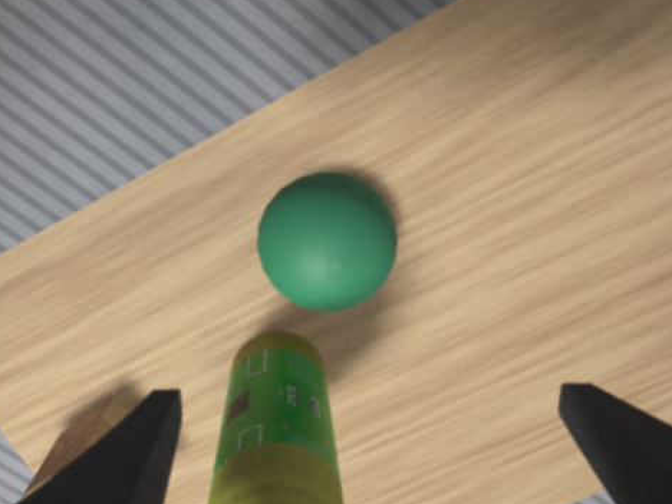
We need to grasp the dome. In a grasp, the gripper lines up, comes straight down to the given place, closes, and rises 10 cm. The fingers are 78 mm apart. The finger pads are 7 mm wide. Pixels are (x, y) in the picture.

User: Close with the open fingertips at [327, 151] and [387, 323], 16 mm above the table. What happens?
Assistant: It slips out of the fingers as they lift.
